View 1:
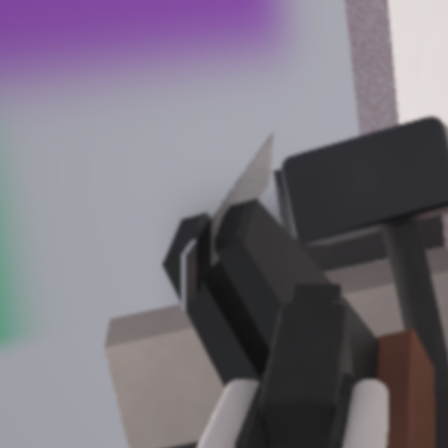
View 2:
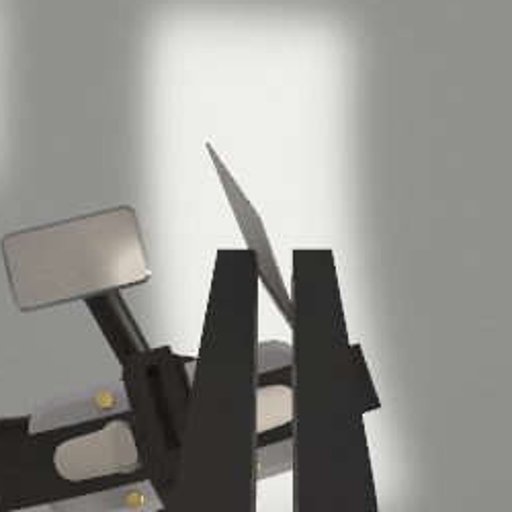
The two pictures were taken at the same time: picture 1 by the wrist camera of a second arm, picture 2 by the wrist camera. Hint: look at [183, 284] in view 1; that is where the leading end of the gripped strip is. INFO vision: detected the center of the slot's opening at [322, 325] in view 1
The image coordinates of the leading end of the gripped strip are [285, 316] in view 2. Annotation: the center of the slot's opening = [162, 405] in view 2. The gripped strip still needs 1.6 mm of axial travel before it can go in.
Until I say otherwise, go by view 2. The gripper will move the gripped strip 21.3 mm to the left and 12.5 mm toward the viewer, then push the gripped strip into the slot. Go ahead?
Not yet. Swing the gripped strip's rear end 11 deg to the right and 5 deg away from the viewer, pivoting on its tip. Twist it 10 deg clockwise, as seen from its rear end. Then make that move, and guide it straight in.

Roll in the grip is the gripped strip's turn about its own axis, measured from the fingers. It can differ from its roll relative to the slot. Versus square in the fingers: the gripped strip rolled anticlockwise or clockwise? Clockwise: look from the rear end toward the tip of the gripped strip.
Anticlockwise

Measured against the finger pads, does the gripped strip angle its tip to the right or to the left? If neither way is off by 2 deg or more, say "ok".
Right
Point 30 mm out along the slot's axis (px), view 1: [339, 214]
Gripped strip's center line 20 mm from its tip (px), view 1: [232, 213]
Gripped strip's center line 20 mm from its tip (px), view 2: [262, 259]
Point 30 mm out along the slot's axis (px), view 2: [129, 307]
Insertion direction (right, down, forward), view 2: [0.00, 0.70, 0.71]
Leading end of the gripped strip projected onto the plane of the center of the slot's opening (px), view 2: [284, 321]
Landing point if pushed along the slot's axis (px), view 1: [180, 290]
